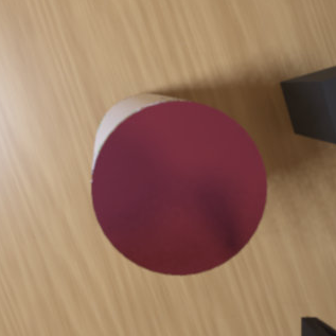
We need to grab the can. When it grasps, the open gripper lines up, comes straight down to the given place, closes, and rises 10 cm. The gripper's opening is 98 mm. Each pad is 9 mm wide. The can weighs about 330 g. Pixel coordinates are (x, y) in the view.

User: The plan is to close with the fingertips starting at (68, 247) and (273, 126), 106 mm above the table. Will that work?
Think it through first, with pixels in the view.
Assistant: Way in: clear.
The fingers overlap it by 16 mm from their tips.
Width at the pads: 66 mm
Once gripped, the pads press on it head-on.
Weight: about 330 g
Center of mass: (158, 160), 3 mm horizontally from the middle of where it's gripped
The pads can hold that.
Answer: Yes.
